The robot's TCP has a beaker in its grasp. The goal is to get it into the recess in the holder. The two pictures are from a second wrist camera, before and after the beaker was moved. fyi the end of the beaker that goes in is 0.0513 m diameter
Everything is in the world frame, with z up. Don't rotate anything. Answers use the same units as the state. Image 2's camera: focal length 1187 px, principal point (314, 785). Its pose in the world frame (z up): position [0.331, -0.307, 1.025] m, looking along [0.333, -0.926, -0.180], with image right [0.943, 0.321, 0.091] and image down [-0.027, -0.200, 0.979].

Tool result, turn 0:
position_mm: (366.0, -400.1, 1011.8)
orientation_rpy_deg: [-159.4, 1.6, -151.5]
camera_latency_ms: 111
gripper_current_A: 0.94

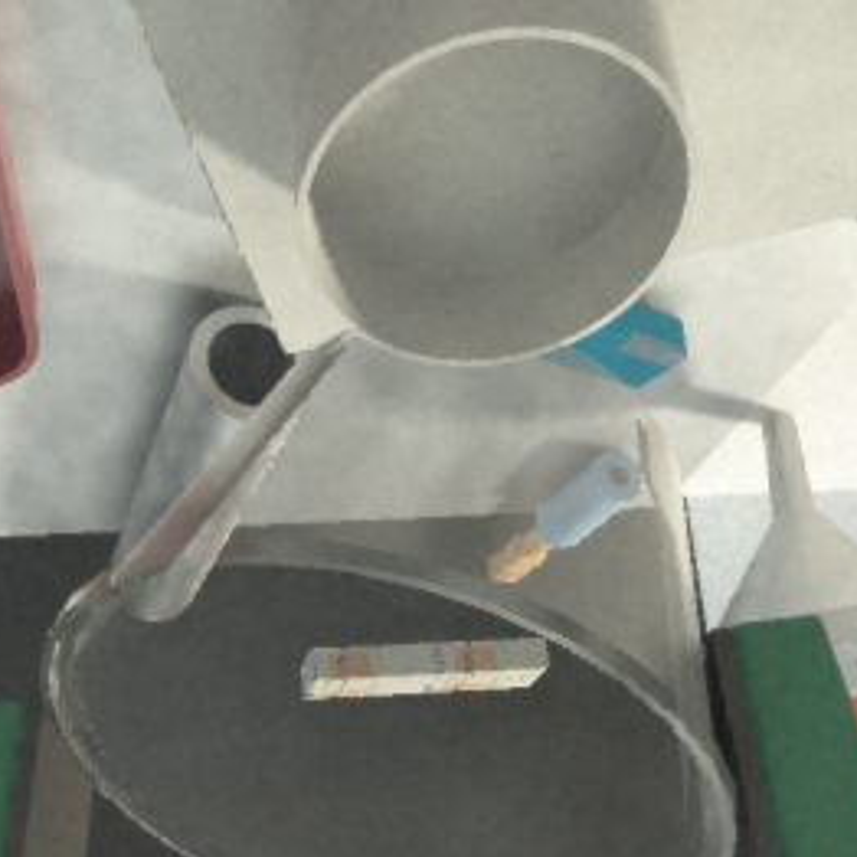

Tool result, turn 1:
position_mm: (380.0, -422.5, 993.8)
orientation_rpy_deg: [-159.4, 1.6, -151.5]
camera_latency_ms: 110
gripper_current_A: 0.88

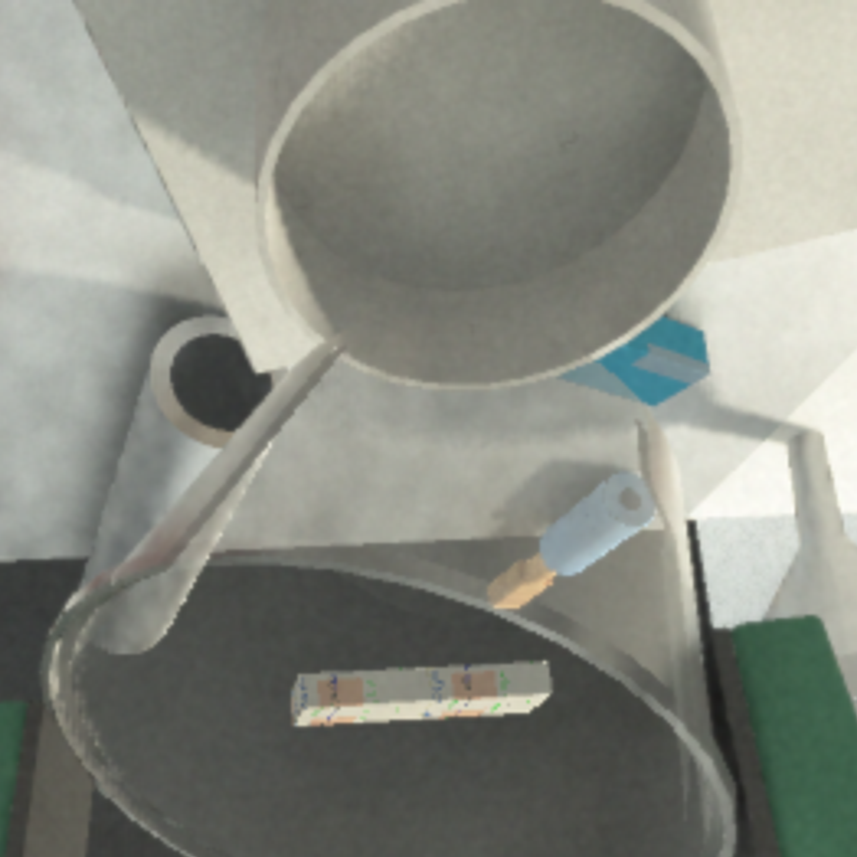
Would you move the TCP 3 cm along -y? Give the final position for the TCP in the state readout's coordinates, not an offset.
(380.0, -452.5, 993.8)
